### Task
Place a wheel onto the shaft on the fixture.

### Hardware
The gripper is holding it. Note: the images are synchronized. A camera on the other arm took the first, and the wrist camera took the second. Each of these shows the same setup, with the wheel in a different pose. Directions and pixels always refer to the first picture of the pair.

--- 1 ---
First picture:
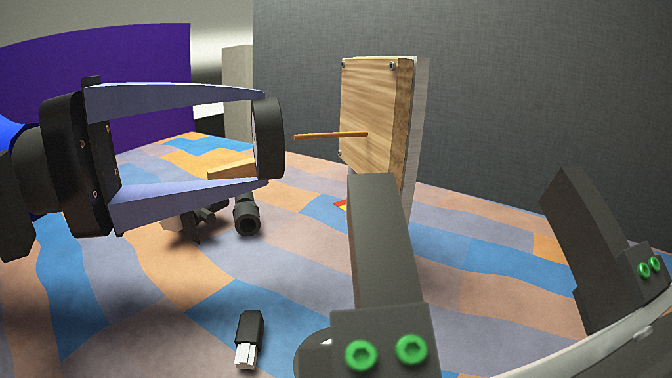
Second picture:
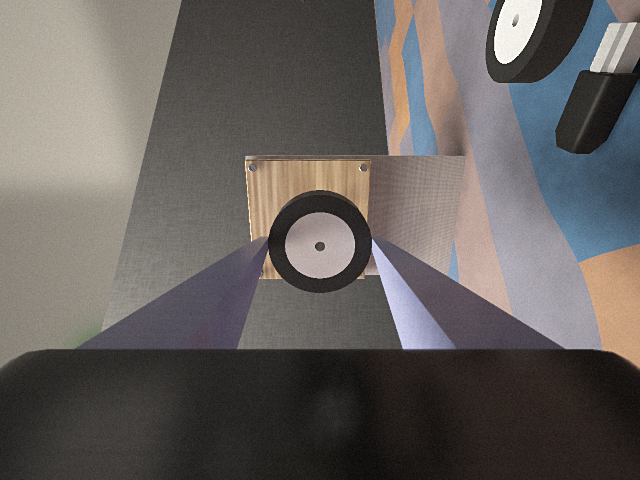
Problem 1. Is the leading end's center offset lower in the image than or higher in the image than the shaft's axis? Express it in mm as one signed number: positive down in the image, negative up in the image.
-0.6

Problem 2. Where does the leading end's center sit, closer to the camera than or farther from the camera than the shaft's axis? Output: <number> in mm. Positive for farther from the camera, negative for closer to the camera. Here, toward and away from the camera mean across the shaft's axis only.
0.9

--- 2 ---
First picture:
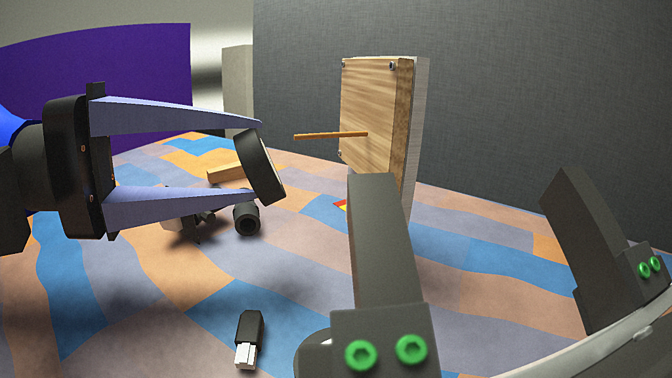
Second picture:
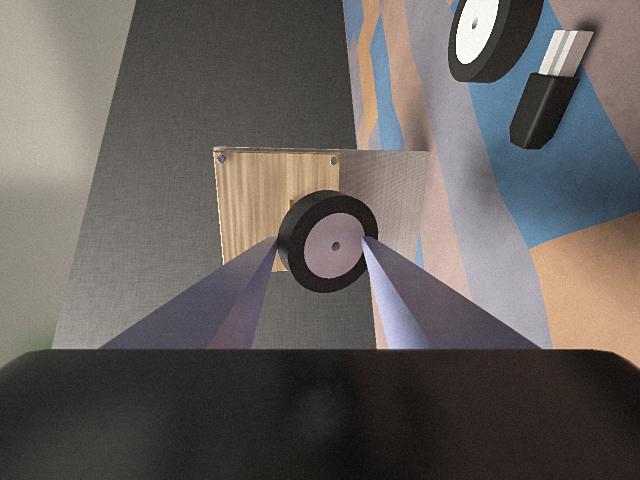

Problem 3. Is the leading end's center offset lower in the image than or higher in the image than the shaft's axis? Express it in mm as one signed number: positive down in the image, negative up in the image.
15.3

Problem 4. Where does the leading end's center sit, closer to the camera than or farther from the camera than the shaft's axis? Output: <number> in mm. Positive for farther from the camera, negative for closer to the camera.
9.2

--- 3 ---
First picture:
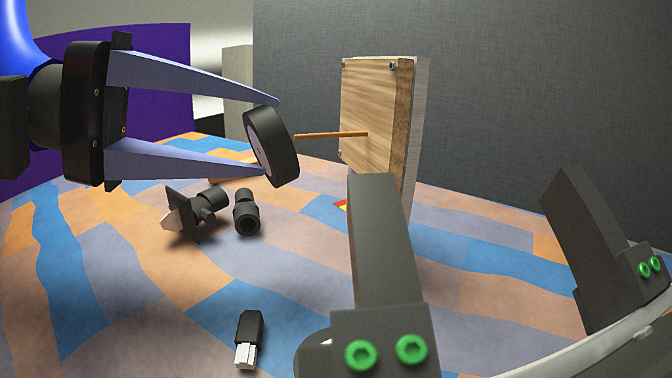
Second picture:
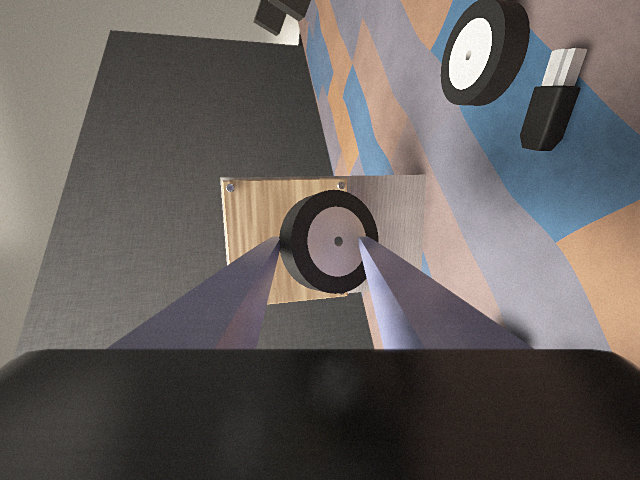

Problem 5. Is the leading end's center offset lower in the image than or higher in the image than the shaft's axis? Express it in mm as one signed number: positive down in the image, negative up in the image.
1.9
